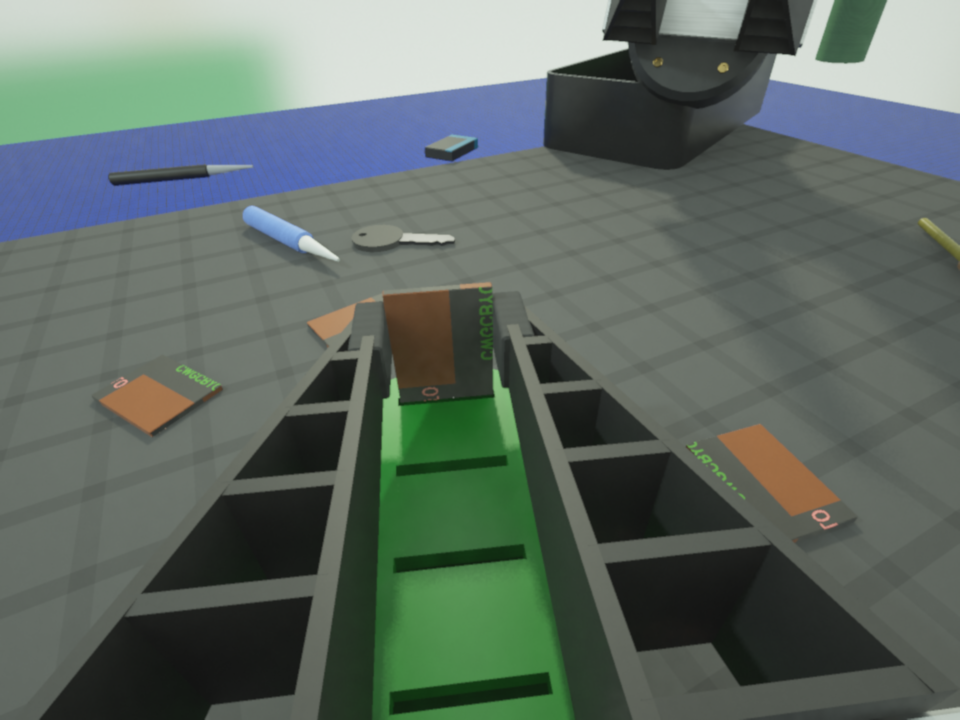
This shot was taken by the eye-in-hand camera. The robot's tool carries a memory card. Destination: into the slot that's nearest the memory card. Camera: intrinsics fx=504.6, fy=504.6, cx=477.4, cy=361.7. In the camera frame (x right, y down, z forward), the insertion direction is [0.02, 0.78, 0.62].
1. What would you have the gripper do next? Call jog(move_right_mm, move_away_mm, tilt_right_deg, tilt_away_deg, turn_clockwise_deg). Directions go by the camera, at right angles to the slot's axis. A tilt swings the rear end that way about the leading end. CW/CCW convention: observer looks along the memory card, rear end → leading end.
jog(-0.1, -0.4, 0, 0, 0)
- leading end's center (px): (447, 396)
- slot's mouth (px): (446, 397)
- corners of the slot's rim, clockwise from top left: (398, 397), (493, 389), (495, 397), (397, 406)
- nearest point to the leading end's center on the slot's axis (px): (446, 397)
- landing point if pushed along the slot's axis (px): (447, 396)
